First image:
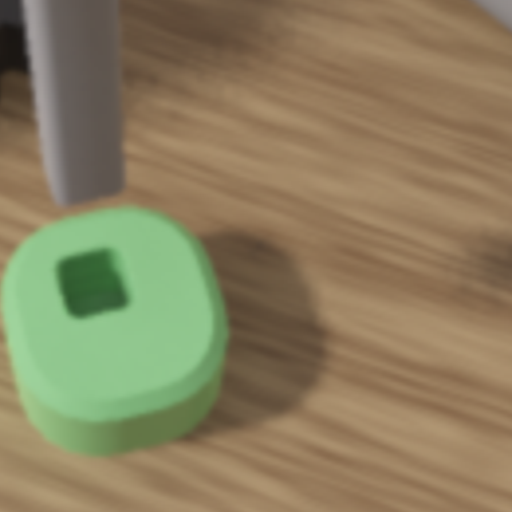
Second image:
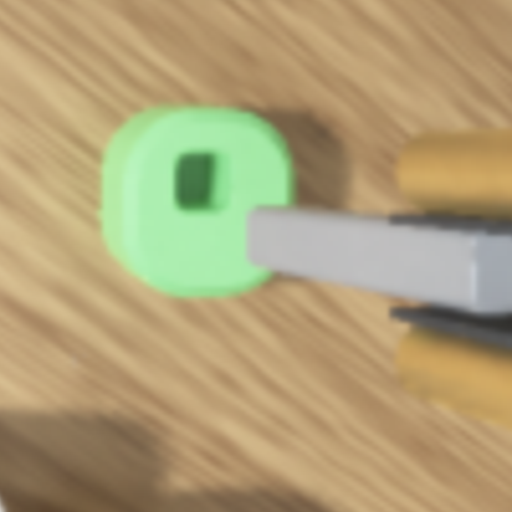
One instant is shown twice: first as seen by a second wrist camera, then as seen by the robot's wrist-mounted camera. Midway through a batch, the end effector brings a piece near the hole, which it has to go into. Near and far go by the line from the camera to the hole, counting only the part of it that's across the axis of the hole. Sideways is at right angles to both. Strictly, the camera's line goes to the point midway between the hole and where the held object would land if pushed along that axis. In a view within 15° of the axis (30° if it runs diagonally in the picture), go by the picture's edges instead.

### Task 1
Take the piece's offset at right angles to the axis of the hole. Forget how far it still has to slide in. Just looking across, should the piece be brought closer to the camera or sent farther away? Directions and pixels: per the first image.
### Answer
farther away
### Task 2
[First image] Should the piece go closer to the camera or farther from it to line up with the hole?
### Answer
Farther
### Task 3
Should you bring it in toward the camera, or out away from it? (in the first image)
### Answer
Out away from it
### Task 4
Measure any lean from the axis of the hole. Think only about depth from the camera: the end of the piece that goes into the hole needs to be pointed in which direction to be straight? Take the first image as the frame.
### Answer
Away from the camera
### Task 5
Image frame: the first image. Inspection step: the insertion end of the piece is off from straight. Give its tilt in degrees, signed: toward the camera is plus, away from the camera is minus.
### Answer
5°
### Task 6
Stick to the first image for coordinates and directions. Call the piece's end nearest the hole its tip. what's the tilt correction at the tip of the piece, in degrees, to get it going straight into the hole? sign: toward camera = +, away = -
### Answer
-5°
